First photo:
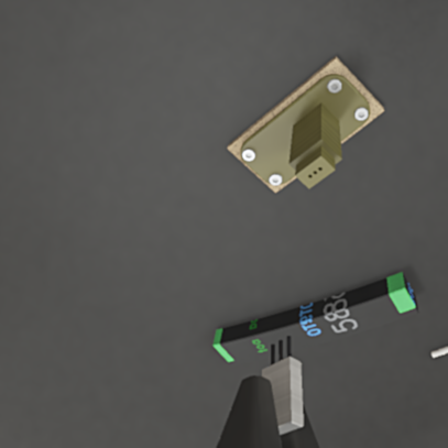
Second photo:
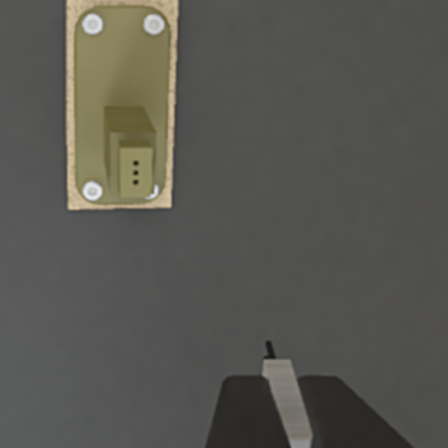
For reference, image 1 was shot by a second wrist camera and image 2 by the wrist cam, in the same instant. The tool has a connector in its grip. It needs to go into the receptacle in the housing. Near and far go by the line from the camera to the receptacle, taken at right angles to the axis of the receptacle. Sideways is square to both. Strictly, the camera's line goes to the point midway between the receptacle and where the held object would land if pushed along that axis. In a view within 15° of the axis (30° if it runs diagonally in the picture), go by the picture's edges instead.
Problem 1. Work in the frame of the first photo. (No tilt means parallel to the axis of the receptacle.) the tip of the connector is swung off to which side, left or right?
left

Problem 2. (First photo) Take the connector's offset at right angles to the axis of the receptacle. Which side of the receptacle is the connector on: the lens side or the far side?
the lens side

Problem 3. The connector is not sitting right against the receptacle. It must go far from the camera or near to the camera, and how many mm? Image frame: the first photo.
Far from the camera, by 8 mm.

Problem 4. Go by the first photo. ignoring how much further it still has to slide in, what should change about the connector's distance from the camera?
make it farther

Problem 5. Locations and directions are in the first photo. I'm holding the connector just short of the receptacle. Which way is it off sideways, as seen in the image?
Left.

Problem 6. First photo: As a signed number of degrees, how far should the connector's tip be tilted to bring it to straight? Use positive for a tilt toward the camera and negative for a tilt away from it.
-5°

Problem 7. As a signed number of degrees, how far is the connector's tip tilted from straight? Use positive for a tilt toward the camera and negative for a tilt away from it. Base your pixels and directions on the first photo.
+5°

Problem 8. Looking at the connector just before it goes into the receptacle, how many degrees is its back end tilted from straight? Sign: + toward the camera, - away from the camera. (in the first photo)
-5°
